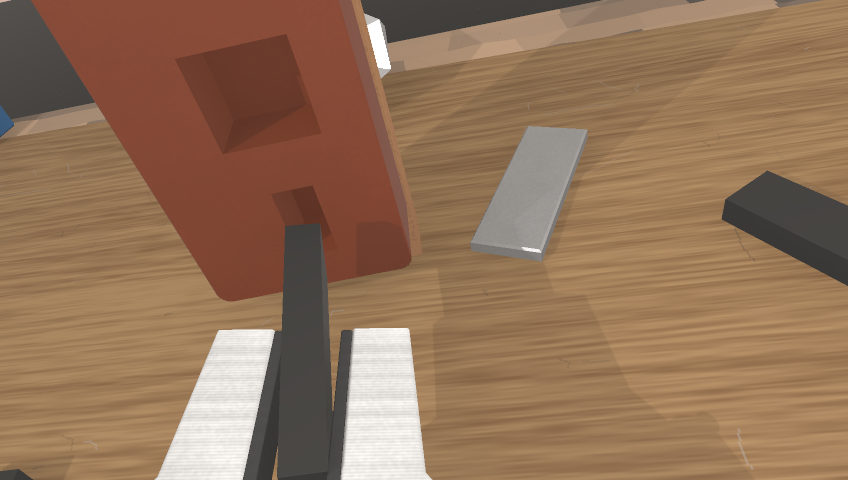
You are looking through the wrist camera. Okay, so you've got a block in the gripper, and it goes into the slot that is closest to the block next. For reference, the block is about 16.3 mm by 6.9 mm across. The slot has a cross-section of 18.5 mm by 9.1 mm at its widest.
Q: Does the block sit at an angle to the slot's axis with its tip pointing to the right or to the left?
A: left
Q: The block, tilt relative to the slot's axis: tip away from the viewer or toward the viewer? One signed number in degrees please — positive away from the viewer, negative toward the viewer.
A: -1
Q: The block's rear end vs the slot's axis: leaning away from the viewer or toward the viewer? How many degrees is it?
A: away, 1 degree
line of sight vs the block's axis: 44 degrees
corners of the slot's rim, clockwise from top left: [270, 194], [312, 185], [337, 249], [299, 256]
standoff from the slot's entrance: 8.8 mm
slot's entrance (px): [305, 222]
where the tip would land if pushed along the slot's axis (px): [310, 226]
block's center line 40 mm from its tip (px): [308, 427]
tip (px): [307, 253]
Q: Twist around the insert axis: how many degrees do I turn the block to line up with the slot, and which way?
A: 12°, counterclockwise
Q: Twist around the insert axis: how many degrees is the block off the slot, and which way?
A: 12°, clockwise
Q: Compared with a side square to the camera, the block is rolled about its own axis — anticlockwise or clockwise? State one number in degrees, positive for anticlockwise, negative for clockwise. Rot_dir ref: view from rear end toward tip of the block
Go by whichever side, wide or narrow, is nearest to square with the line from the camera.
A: 6
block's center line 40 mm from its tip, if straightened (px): [289, 424]
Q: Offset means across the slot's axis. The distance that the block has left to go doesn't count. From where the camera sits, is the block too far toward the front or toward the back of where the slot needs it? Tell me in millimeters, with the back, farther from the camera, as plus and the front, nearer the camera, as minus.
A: +0.9 mm
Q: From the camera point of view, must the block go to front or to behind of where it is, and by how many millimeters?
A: To front, 0.9 mm
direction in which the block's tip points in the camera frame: [-0.15, -0.68, 0.72]
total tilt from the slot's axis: 5 degrees
